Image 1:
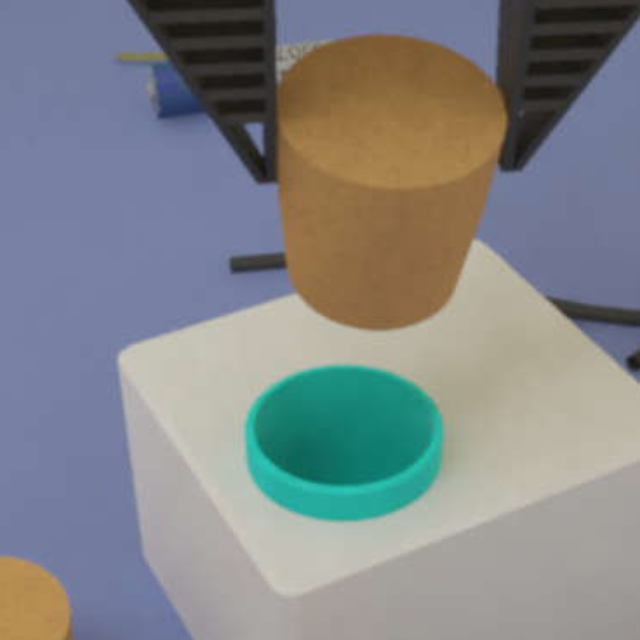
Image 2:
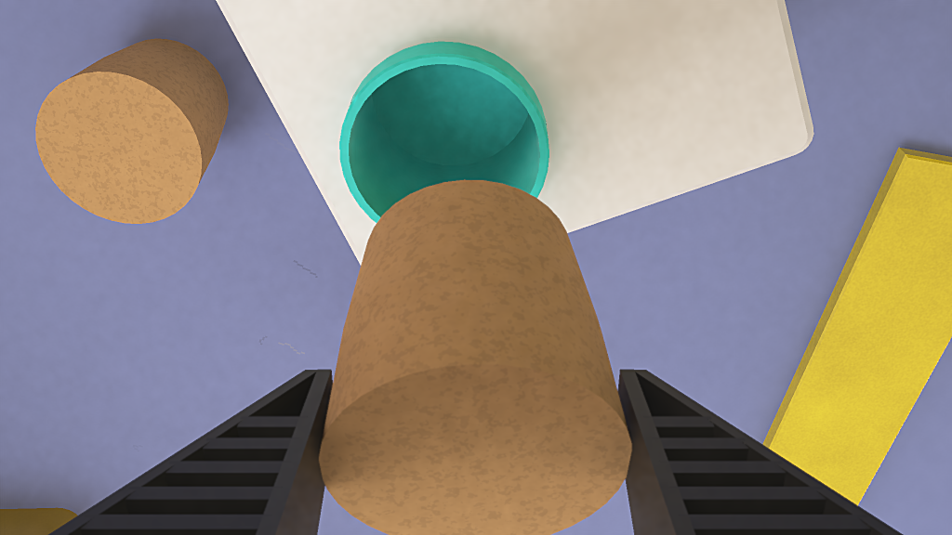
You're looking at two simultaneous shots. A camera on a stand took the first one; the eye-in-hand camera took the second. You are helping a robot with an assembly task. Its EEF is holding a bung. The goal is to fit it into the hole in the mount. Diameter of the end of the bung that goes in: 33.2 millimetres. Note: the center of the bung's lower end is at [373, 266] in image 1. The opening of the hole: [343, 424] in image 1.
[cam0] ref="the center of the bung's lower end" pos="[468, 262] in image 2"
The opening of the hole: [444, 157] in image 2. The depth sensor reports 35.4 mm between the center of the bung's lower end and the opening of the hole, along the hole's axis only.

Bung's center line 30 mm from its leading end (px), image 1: [388, 129]
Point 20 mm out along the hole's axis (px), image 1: [343, 338]
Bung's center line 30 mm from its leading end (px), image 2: [475, 435]
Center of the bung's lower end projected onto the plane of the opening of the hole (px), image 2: [473, 161]
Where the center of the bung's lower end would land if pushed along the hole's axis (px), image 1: [371, 425]
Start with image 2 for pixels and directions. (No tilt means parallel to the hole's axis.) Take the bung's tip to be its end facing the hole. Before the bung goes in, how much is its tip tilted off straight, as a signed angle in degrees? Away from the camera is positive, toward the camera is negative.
-12°
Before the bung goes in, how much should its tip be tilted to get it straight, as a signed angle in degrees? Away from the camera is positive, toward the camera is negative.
+12°
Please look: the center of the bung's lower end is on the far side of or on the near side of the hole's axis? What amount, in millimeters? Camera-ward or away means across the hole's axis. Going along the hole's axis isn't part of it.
0 mm
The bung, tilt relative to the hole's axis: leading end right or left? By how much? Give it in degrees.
Left, 4°
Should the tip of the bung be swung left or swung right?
It should be swung right.
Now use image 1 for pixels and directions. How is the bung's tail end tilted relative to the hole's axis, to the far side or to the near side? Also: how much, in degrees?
Near side, 12°
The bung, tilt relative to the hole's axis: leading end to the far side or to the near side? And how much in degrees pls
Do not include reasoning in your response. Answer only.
Far side, 12°
